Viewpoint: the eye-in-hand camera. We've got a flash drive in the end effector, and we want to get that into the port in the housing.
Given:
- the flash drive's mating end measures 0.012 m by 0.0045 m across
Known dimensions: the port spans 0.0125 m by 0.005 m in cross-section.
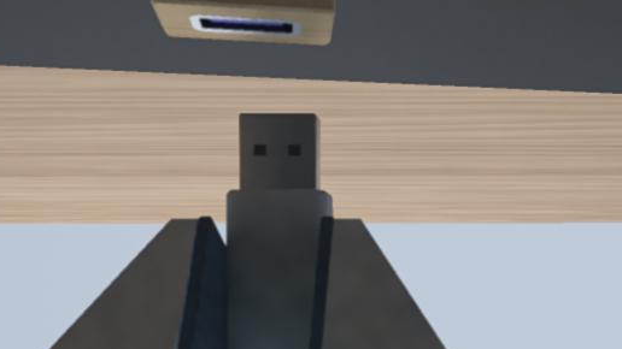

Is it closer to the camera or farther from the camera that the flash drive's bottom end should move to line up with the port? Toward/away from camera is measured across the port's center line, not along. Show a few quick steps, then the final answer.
Tip at (280, 115), port at (247, 25)
Gap along the axis ≈ 9.2 mm
Pushed straight in, it lands at (280, 57)
Its miss has a component of 29.3 px farther from the camera
Scale that way ≈ 1.87 px/mm
Offset = 29.3 / 1.87 = 15.7 mm
Answer: closer

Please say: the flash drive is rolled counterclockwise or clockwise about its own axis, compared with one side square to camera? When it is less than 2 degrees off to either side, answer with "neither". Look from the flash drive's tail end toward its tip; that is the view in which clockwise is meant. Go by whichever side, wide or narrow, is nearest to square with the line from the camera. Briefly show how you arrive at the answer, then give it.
Across its tip, its midline runs from (242, 115) to (318, 115)
Square to the camera, that would run from (240, 114) to (319, 117)
So it's rolled about 12° counterclockwise
Answer: counterclockwise

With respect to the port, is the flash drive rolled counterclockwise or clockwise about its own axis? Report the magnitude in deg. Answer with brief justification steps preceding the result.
Across its tip, its midline runs from (242, 115) to (318, 115)
Matched to the port, that would run from (240, 114) to (319, 117)
So it's rolled about 12° counterclockwise
Answer: counterclockwise, 12 degrees

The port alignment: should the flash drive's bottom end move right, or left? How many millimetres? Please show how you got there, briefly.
Tip at (280, 115), port at (247, 25)
Gap along the axis ≈ 9.2 mm
Pushed straight in, it lands at (280, 57)
Its miss has a component of 33.0 px right
Scale that way ≈ 6.97 px/mm
Offset = 33.0 / 6.97 = 4.7 mm
Answer: left, 4.7 mm

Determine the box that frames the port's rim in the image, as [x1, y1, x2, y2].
[198, 17, 293, 33]

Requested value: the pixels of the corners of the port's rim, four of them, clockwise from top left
(198, 17), (293, 23), (292, 33), (201, 28)

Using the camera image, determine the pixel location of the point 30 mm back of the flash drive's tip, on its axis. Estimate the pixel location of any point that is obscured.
(280, 306)

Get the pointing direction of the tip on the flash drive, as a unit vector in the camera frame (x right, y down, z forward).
[0.00, -1.00, -0.01]

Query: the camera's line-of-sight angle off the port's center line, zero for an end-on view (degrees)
74 degrees

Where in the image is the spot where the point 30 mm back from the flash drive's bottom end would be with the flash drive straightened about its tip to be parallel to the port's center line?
(280, 306)

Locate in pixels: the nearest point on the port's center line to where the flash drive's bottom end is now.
(247, 92)

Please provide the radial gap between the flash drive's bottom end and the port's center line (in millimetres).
16.4 mm
